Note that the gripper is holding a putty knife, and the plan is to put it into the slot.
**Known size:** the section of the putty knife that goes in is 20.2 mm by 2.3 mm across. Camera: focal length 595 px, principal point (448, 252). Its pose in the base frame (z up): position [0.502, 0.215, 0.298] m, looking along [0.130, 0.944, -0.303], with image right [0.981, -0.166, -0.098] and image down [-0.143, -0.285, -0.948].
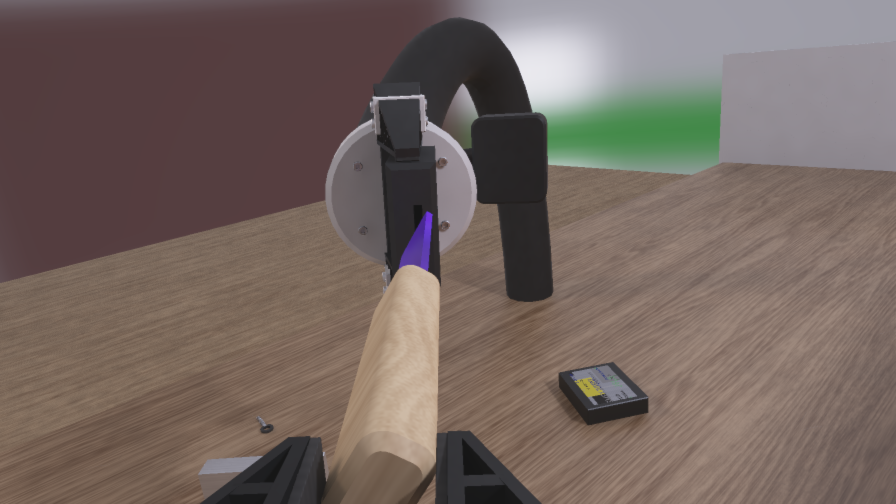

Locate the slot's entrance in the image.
(419, 230)

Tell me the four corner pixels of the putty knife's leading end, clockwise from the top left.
(423, 216), (426, 218), (411, 243), (409, 241)

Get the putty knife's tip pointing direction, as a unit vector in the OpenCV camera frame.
[-0.01, -0.30, 0.95]

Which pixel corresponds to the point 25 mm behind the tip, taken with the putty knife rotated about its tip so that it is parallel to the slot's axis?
(415, 247)

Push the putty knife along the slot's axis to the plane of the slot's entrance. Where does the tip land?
(418, 222)

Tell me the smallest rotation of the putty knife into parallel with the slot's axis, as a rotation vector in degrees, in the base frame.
[-1, 0, 1]

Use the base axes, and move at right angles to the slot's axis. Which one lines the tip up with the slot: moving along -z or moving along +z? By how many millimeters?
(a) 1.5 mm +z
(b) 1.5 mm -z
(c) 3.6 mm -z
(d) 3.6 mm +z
c

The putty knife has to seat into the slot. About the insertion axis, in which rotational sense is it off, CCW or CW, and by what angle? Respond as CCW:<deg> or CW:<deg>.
CW:31.2

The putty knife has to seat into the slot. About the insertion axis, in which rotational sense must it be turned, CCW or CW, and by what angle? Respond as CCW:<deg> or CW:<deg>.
CCW:31.2

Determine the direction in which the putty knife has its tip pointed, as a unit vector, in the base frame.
[0.16, 0.99, 0.00]

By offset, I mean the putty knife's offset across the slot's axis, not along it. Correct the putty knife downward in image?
Yes

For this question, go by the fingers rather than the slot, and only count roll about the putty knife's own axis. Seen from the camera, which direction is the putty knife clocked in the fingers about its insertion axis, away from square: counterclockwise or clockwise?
clockwise

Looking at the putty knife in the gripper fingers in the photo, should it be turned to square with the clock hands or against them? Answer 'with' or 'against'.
against

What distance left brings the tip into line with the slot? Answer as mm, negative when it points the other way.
-0.2

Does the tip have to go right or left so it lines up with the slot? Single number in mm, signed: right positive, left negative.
+0.2

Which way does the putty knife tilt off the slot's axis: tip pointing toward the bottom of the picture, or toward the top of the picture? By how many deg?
up, 1.3°

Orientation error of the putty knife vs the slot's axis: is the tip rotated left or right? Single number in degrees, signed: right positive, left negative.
+1.0
